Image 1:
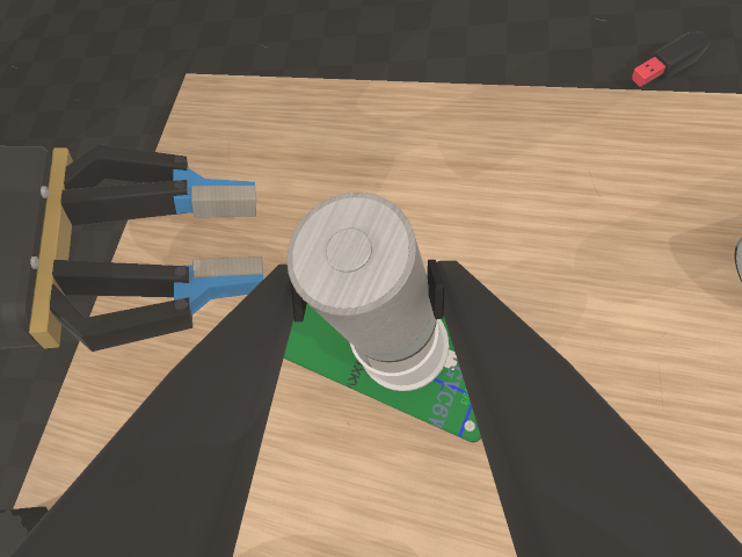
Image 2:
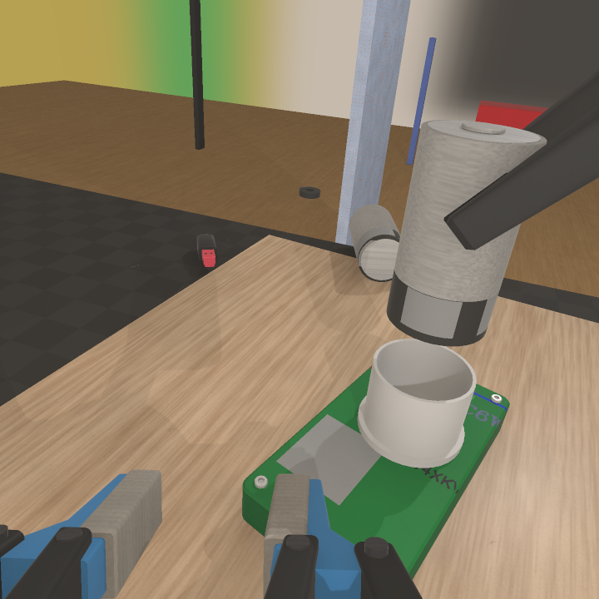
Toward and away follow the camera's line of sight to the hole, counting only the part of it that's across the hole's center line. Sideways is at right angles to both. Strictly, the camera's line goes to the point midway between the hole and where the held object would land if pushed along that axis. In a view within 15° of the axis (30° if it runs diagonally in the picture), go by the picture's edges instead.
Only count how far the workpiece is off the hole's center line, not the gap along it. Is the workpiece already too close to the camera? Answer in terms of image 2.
No

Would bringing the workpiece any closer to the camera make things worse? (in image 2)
No

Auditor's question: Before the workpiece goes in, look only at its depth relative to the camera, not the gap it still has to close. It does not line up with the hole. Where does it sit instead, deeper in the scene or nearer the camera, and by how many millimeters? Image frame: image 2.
Deeper in the scene, 2.6 mm
